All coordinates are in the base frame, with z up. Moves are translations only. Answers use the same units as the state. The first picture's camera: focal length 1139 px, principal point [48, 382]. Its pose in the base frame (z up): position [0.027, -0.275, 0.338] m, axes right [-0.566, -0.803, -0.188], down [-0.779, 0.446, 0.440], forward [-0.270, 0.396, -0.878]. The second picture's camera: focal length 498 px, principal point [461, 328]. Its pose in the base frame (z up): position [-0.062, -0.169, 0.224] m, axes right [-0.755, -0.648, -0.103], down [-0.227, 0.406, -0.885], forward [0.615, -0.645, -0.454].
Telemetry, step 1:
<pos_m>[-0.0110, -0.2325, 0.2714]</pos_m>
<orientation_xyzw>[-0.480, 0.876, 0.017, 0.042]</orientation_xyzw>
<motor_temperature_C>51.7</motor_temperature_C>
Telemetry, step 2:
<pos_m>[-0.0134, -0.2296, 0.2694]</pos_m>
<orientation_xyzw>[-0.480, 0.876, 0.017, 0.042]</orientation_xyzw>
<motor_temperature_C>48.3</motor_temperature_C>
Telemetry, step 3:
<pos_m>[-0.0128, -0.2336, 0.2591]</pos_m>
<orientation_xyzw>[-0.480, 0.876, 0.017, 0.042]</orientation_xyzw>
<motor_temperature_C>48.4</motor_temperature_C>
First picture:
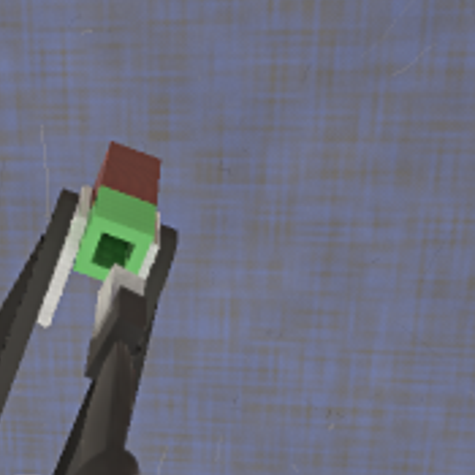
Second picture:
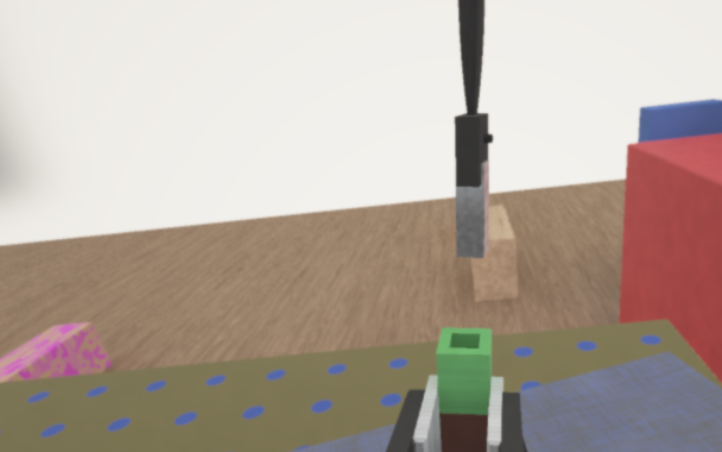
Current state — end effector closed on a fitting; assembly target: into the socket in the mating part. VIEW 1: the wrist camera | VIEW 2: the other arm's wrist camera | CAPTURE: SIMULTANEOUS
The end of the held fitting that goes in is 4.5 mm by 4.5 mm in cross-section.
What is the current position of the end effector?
[-0.0128, -0.2336, 0.2591]
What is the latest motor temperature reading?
48.4 C
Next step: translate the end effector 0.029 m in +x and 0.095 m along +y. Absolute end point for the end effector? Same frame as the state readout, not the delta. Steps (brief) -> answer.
Now at [-0.0128, -0.2336, 0.2591]
Move by [0.0290, 0.0950, 0.0000]
x: -0.0128 + 0.0290 = 0.0162
y: -0.2336 + 0.0950 = -0.1386
z: 0.2591 + 0.0000 = 0.2591
=> [0.0162, -0.1386, 0.2591]
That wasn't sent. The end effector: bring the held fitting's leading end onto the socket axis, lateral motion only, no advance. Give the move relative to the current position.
[-0.0004, 0.0030, 0.0001]
